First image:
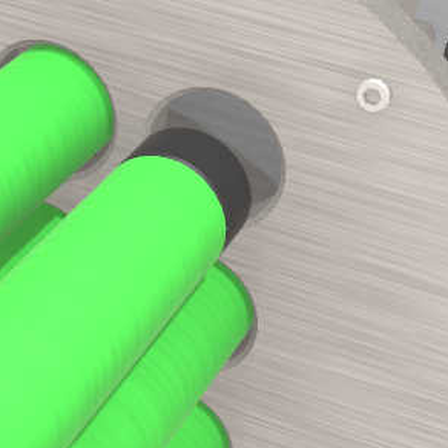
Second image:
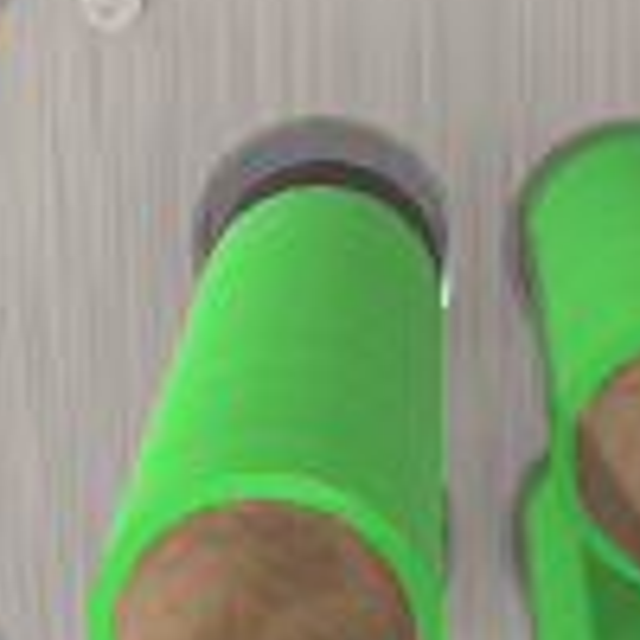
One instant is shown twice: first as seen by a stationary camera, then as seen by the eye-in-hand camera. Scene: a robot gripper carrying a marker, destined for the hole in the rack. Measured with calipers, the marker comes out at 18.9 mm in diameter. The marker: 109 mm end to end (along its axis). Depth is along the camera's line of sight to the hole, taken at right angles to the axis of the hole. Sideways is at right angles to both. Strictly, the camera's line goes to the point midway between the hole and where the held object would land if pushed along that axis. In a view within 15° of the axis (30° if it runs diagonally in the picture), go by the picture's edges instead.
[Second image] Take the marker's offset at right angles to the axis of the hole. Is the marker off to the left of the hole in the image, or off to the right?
It's off to the right.
